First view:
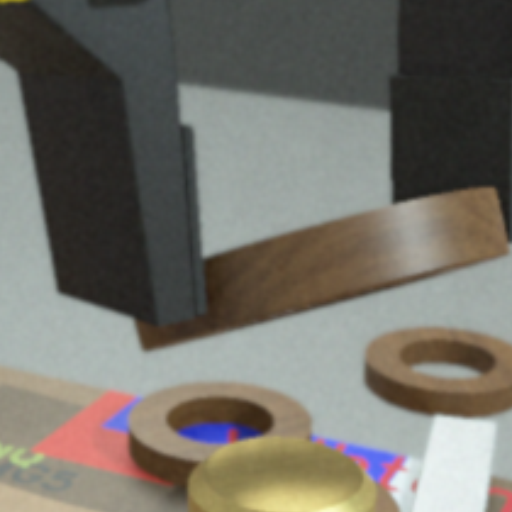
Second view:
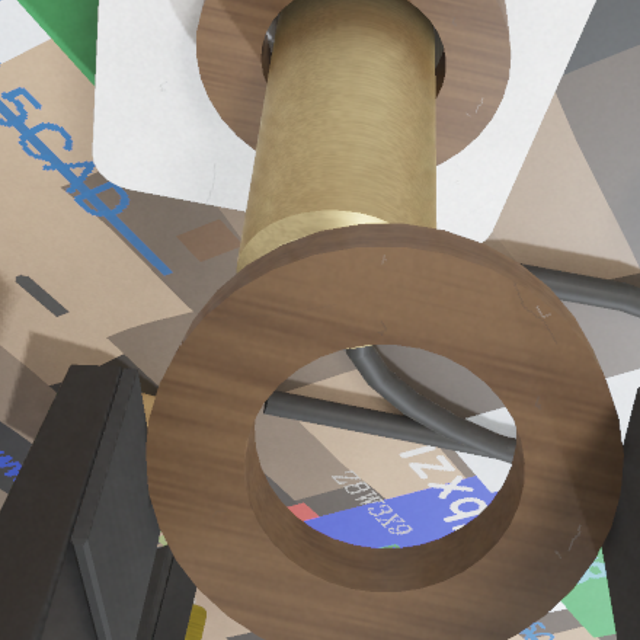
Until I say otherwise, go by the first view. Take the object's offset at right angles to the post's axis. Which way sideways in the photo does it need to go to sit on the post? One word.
left
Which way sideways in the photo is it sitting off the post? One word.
right
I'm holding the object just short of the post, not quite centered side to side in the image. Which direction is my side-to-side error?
Rightward.
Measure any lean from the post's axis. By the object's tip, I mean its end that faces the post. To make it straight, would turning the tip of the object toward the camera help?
No
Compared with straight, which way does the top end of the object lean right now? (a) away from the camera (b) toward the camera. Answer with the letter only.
a
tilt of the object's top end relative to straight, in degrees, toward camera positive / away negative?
-22°
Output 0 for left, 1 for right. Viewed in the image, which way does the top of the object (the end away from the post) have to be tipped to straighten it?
1
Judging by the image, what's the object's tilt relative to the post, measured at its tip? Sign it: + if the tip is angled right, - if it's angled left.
18°
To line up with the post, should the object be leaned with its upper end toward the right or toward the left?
Its upper end should be leaned toward the right.
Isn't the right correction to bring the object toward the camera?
Yes
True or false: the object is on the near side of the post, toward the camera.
False
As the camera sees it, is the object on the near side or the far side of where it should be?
the far side
